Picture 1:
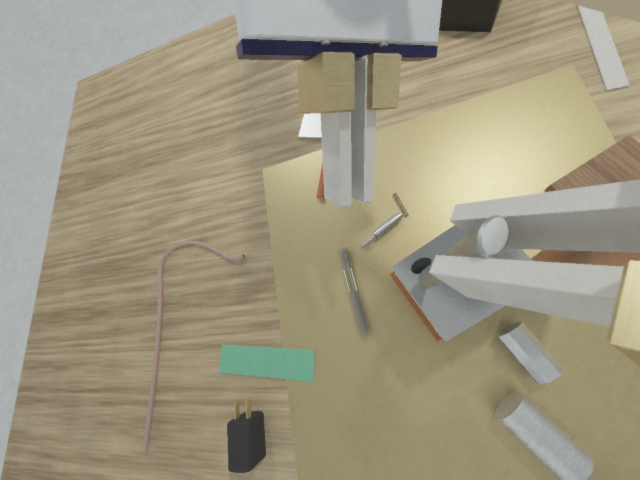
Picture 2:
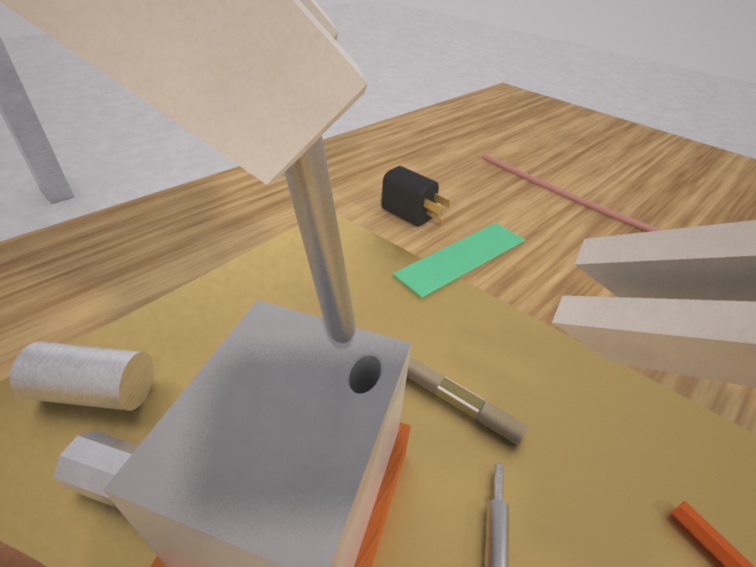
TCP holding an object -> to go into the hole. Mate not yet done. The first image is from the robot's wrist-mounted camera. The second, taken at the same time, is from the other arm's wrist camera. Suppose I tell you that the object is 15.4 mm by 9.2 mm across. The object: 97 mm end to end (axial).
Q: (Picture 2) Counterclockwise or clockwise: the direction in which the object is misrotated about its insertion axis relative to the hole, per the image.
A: counterclockwise
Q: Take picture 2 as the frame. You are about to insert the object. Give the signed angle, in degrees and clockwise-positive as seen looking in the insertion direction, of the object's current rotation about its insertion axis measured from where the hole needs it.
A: -33°
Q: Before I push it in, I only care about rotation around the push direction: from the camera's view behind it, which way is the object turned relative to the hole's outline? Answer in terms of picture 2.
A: Counterclockwise
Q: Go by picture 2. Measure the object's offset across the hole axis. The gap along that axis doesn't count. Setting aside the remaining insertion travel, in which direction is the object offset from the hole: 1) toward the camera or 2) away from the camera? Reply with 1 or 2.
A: 2
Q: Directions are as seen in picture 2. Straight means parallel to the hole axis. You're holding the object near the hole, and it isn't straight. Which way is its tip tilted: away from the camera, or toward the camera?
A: away
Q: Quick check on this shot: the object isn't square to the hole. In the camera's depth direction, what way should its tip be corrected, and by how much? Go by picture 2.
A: Toward the camera, 8°
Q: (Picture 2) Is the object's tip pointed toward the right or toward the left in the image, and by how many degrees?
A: Toward the right, 7°
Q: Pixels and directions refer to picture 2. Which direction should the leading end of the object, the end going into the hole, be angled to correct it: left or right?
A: left
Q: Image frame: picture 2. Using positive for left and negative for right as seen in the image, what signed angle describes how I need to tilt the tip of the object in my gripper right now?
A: 7°
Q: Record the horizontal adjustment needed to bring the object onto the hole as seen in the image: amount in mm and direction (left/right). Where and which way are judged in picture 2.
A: 8.1 mm right
